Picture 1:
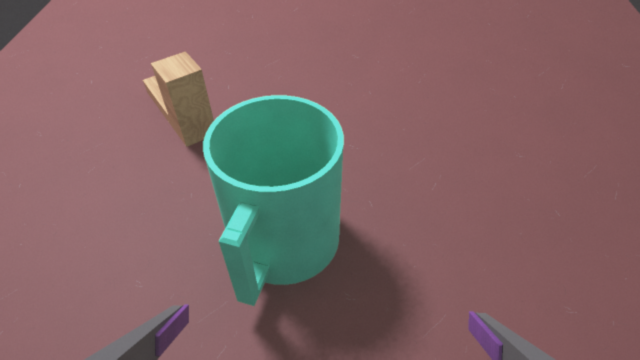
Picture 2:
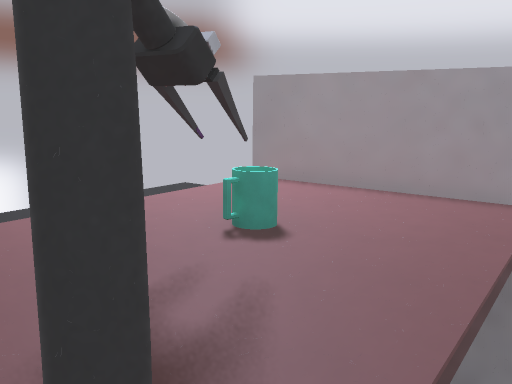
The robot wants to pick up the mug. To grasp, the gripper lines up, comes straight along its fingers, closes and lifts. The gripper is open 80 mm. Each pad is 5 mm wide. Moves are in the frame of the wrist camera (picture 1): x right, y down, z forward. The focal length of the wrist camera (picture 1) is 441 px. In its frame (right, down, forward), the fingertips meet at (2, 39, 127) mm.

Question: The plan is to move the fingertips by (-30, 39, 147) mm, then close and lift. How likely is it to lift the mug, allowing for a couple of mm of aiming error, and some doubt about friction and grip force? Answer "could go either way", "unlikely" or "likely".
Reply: unlikely

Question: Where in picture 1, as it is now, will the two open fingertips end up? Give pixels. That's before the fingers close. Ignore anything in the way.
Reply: (211, 304) and (340, 307)

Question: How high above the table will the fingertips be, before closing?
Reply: 30 mm
